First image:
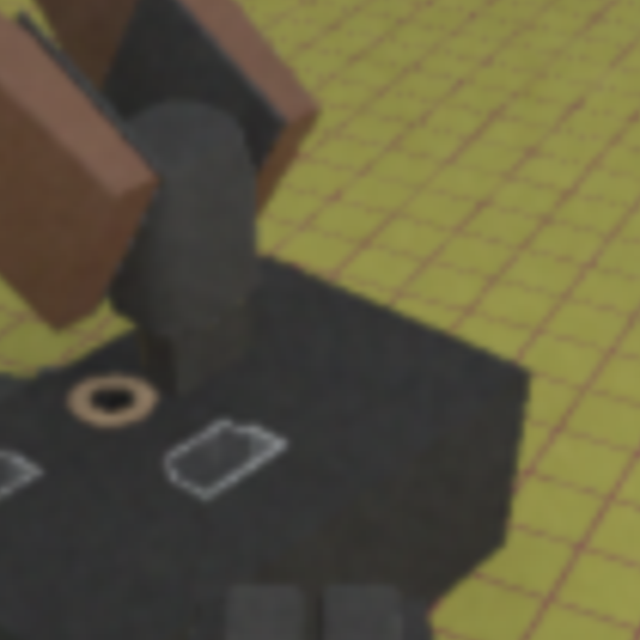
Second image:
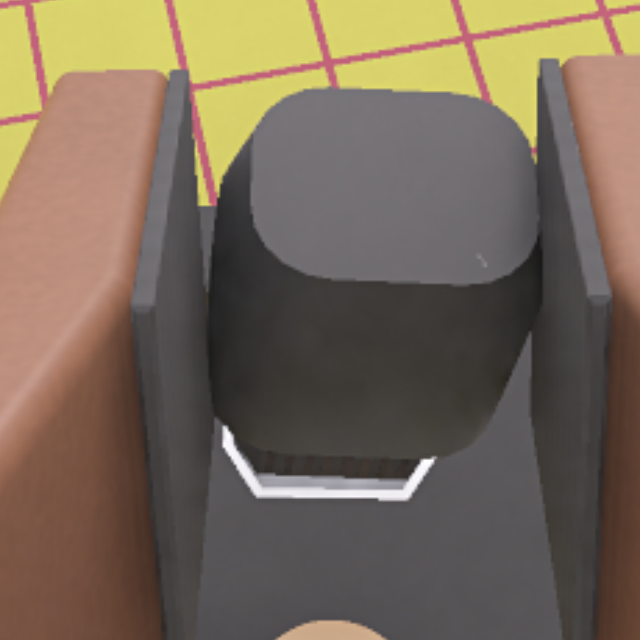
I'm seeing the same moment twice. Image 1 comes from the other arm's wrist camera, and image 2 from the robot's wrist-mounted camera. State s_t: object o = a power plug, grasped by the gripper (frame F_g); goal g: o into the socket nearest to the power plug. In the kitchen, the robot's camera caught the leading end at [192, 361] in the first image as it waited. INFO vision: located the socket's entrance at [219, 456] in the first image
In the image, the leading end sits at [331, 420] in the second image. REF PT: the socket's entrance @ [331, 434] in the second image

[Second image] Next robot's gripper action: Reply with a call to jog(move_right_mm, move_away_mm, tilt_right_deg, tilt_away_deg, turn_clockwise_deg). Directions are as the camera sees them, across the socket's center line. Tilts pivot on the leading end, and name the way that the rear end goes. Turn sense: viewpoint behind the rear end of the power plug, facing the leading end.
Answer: jog(0.0, 4.3, -5, 0, 1)
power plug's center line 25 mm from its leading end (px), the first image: [172, 175]
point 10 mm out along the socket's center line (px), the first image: [217, 389]
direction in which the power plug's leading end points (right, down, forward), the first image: [0.03, 0.66, 0.75]
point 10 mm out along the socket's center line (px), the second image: [334, 373]
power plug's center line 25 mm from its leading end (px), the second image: [382, 229]
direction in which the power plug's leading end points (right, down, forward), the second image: [-0.05, 0.52, 0.85]
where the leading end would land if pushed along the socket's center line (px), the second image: [329, 491]
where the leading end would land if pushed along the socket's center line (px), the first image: [195, 442]
